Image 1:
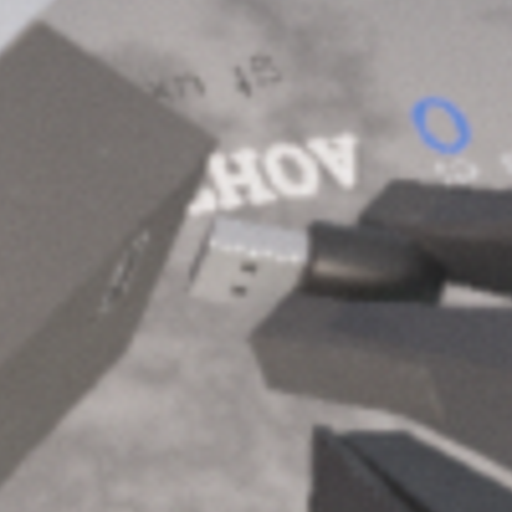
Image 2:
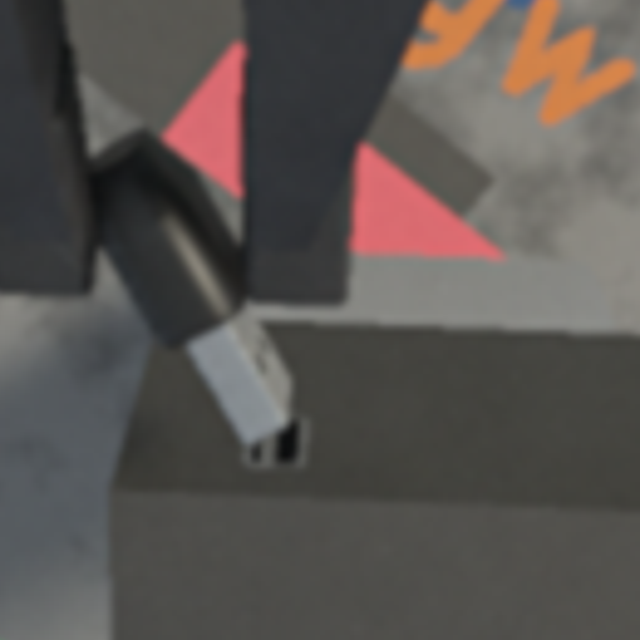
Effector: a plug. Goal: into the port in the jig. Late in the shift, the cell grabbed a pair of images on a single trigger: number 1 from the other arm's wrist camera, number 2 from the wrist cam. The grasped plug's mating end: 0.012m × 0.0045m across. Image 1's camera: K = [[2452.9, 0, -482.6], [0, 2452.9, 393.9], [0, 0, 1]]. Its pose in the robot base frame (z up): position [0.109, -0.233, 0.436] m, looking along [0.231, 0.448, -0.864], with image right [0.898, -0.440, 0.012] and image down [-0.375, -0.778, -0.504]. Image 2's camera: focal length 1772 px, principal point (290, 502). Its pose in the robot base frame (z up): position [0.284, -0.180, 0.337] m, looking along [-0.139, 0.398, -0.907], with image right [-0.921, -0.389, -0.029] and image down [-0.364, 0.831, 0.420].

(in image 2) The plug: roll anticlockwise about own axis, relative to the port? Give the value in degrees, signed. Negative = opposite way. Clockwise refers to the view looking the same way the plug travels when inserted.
0.0
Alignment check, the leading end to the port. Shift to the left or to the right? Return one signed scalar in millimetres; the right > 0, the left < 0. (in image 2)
1
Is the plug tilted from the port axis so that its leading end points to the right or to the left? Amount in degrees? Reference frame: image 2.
30.2° right
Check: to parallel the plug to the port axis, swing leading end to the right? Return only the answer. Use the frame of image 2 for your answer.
No
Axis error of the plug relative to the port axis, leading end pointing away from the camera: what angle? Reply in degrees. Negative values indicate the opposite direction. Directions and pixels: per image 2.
-0.8
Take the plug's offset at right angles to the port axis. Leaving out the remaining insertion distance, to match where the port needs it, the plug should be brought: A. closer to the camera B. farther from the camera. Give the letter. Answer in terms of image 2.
B
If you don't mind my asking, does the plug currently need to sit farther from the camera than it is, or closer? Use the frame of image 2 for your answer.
farther
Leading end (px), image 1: (199, 256)
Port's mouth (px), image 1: (123, 274)
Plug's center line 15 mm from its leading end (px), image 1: (319, 278)
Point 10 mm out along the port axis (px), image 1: (186, 318)
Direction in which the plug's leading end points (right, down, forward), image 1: [-0.98, -0.19, 0.10]
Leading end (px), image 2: (269, 412)
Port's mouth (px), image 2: (276, 441)
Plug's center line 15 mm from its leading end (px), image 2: (193, 281)
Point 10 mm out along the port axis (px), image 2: (279, 351)
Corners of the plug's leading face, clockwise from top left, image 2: (252, 400), (291, 380), (288, 426), (246, 447)
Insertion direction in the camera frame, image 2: [-0.03, 0.91, 0.42]
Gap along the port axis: 8 mm
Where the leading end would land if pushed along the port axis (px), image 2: (267, 489)
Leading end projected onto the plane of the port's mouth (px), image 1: (147, 219)
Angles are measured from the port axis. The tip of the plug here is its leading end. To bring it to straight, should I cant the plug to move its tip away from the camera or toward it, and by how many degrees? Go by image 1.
Tip away from the camera, 18.4°
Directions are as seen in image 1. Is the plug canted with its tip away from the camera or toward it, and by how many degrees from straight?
Tip toward the camera, 18.4°
